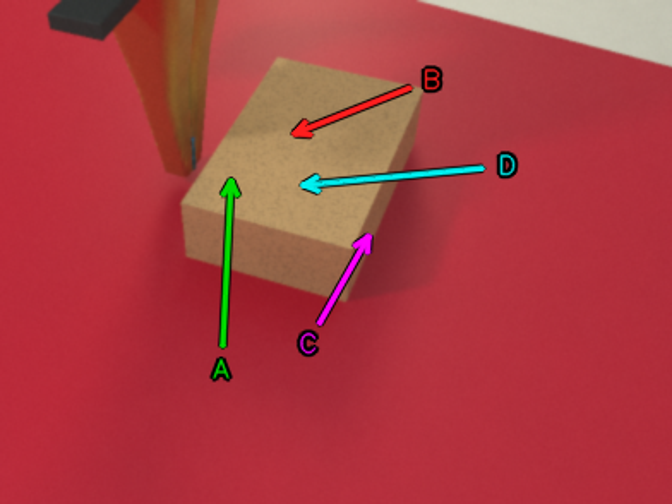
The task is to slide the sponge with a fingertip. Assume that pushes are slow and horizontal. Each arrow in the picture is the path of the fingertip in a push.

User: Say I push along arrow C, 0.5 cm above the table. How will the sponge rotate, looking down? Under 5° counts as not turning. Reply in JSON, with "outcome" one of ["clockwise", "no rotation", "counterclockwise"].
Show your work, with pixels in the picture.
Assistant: The push goes from (319, 323) to (368, 236).
In the picture, it goes mostly up.
The center of mass is at (309, 169). Projected to the push's height, it's at (308, 187).
The push's line passes right of the center of mass.
Pushing up, right of the center of mass, turns it counterclockwise.
Answer: {"outcome": "counterclockwise"}
